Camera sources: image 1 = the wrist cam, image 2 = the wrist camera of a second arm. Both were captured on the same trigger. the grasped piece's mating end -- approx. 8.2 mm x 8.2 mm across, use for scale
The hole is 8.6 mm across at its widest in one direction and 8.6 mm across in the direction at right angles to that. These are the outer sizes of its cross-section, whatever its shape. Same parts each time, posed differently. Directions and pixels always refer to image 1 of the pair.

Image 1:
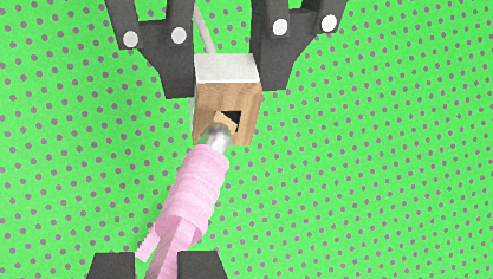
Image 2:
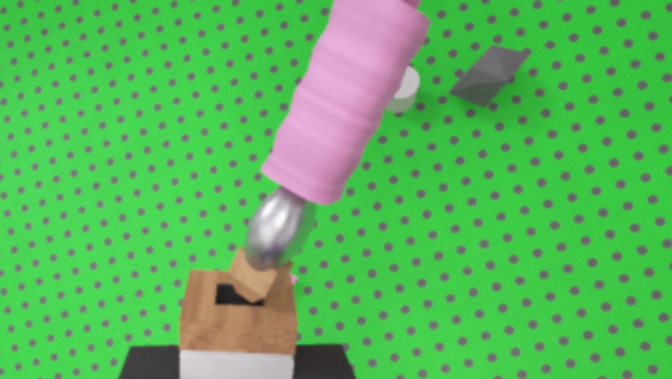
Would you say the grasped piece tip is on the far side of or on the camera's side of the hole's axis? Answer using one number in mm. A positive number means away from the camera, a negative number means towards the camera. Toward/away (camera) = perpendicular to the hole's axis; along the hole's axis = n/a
-2.4
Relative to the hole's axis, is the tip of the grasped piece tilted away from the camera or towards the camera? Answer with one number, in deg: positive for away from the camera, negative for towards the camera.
6
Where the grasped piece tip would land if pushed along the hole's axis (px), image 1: [222, 117]

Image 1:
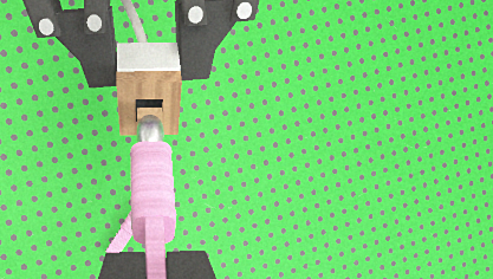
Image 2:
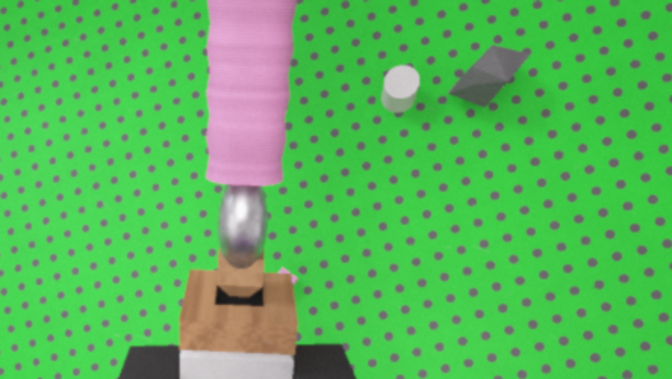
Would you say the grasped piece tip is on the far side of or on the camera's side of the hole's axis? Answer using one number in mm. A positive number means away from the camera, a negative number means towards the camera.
0.0
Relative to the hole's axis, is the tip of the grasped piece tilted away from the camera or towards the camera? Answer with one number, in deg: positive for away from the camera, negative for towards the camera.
0
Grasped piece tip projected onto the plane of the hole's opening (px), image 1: [149, 110]

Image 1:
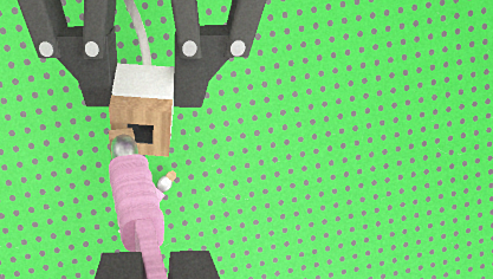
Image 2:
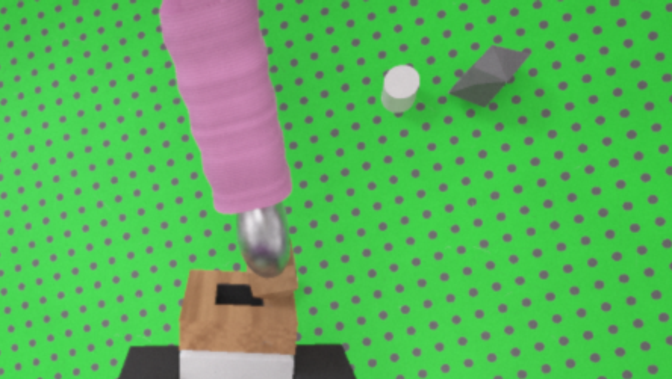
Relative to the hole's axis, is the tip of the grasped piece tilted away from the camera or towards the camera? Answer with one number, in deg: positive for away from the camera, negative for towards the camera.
15
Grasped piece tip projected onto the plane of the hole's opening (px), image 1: [119, 132]

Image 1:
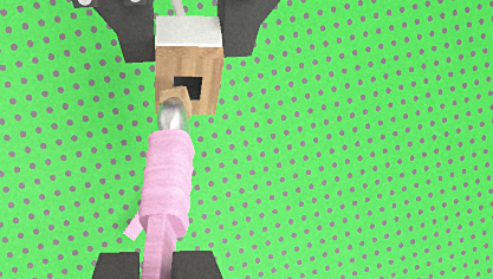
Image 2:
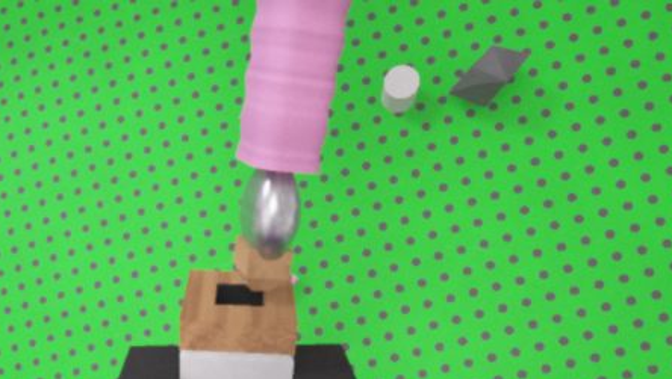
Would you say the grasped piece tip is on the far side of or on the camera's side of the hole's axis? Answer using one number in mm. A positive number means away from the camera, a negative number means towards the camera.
-1.0
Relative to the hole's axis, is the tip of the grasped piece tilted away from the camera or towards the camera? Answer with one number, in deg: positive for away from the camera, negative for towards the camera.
-5
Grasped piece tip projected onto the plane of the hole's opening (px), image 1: [177, 86]
